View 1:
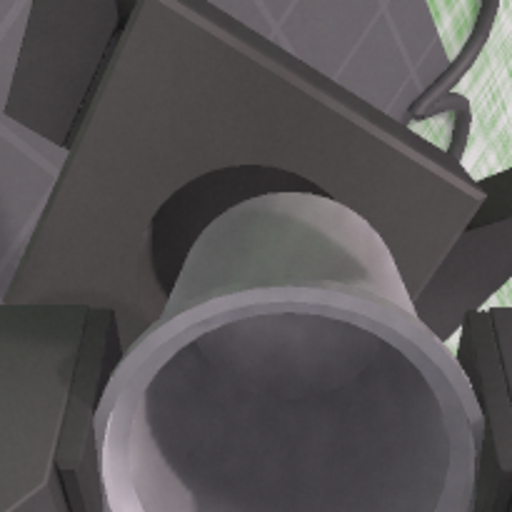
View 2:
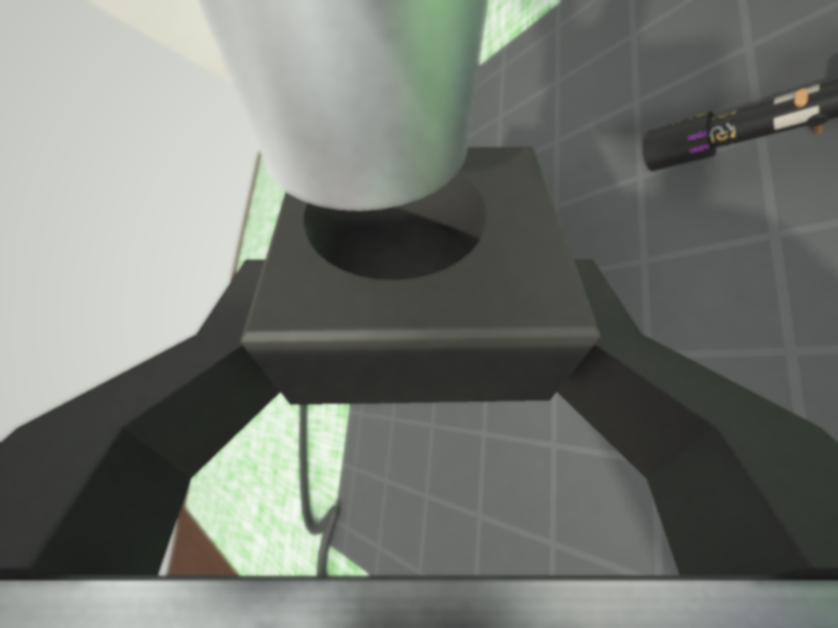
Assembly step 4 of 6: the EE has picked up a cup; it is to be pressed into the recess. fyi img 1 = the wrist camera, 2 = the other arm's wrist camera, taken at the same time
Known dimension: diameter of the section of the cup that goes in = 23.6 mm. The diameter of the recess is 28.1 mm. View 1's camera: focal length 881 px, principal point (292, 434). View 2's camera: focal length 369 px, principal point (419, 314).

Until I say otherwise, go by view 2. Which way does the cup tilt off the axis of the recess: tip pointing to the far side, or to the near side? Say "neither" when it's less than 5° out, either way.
neither
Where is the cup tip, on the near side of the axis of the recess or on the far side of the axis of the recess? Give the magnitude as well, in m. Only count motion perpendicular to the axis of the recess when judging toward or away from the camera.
near side, 0.0040 m
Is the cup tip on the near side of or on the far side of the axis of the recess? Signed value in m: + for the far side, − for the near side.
-0.0040
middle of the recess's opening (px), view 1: (252, 284)
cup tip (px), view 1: (289, 304)
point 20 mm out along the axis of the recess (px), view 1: (245, 349)
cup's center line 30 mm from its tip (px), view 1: (289, 441)
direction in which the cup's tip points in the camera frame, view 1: [0.00, -0.48, 0.88]
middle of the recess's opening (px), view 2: (395, 210)
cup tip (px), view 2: (366, 144)
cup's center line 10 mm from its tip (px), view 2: (355, 45)
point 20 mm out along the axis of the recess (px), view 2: (386, 65)
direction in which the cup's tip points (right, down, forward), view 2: [0.00, 0.57, 0.82]
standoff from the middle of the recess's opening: 0.0133 m
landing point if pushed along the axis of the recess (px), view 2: (377, 229)
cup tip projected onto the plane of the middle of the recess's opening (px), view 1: (289, 265)
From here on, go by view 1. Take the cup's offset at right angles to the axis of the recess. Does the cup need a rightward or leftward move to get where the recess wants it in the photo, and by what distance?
Leftward, 4.3 mm
